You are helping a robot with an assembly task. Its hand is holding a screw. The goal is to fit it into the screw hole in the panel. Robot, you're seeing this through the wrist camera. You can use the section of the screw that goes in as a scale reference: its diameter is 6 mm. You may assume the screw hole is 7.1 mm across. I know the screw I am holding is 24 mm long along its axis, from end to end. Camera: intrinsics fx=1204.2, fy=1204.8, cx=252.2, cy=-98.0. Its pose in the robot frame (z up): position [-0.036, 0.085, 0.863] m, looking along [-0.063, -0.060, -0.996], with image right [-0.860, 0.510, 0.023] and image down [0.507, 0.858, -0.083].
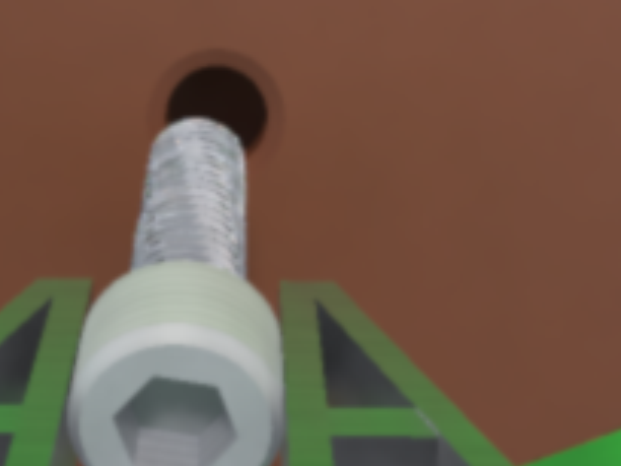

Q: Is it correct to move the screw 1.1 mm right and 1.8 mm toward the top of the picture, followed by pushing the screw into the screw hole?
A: No. Swing the screw's back end 19.8 degrees toward the top of the picture, pivoting on its tip. Then make that move, and slide it straight in.
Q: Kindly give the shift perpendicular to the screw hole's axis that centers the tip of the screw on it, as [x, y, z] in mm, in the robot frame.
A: [-1.9, -1.0, 0.0]
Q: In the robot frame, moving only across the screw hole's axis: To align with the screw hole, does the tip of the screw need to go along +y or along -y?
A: -y
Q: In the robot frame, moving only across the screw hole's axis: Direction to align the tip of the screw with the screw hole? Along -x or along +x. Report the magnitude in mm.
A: 1.9 mm -x
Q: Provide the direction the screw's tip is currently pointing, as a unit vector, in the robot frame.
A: [-0.19, -0.28, -0.94]
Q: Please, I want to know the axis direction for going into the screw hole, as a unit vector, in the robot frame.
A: [0.00, 0.00, -1.00]
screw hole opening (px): [216, 118]
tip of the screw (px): [197, 161]
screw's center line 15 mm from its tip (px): [185, 303]
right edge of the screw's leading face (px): [244, 161]
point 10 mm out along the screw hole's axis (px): [215, 134]
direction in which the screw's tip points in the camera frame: [-0.01, -0.26, 0.97]
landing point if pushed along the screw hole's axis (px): [199, 145]
